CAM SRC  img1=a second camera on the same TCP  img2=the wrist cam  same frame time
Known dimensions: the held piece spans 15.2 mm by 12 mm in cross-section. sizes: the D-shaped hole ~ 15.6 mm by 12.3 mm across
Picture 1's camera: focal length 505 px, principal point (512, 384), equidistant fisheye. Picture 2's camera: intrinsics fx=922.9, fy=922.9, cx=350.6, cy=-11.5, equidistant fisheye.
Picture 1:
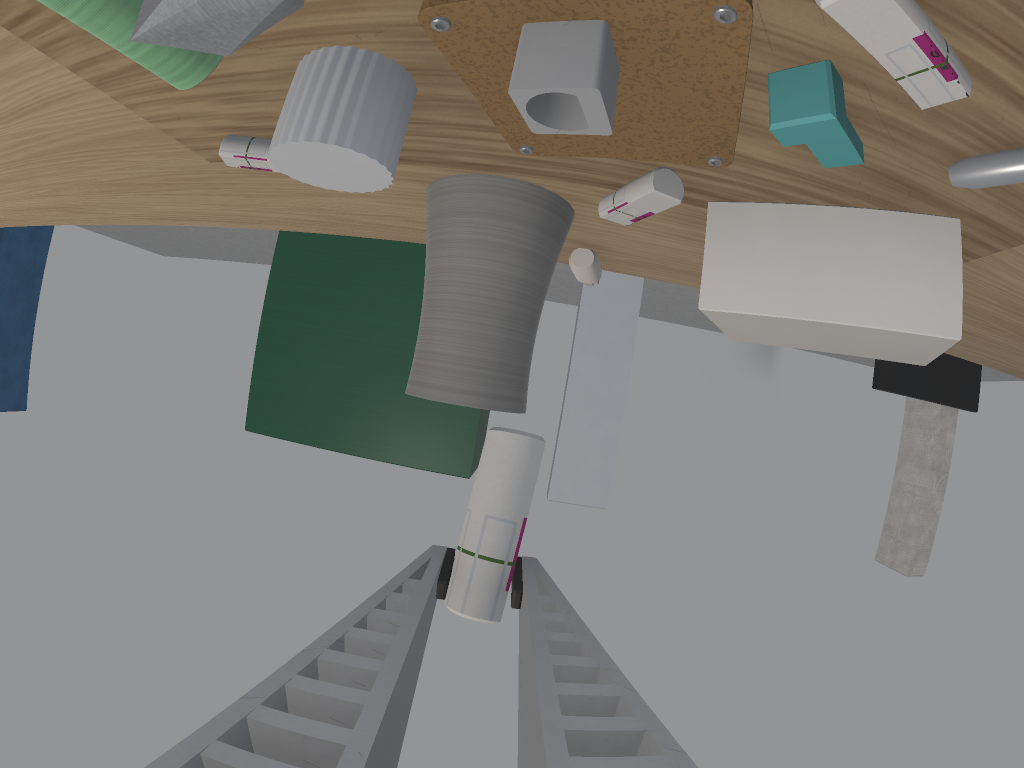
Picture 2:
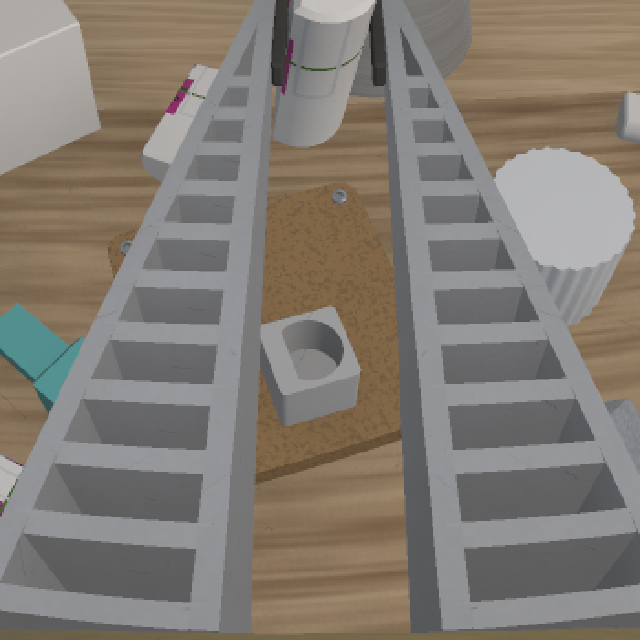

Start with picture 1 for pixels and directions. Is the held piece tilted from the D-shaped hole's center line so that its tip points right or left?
Right

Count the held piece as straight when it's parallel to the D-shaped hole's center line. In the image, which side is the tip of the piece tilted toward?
Right

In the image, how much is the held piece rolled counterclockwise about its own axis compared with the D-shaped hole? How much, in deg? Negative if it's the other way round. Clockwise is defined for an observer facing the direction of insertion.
-20

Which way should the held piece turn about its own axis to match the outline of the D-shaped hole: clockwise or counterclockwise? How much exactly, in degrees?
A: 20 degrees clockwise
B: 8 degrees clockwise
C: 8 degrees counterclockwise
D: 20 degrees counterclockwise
D

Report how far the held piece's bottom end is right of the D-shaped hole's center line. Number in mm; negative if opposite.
+2.8

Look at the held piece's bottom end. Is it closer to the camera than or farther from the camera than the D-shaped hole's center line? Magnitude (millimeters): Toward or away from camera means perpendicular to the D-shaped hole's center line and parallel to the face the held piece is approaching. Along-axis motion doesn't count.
11.9 mm farther

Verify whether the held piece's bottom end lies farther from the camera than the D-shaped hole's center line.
Yes

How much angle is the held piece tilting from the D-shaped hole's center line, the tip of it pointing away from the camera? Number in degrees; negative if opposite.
+13

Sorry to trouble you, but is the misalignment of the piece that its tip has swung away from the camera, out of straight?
Yes
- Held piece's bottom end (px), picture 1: (523, 435)
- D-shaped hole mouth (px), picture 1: (562, 112)
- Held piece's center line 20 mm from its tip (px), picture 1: (500, 527)
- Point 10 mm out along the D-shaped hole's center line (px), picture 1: (556, 153)
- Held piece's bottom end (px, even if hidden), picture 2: (299, 110)
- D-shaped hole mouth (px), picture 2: (308, 349)
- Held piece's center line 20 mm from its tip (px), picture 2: (311, 49)
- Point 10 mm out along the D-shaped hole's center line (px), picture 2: (309, 329)
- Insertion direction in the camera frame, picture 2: [-0.06, 0.76, 0.65]
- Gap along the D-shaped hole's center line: 67.8 mm
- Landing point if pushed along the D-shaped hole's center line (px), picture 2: (295, 304)
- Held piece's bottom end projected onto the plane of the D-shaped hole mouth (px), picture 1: (571, 140)

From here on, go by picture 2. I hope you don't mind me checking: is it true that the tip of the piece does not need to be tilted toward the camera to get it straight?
No

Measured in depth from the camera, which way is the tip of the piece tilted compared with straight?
Away from the camera
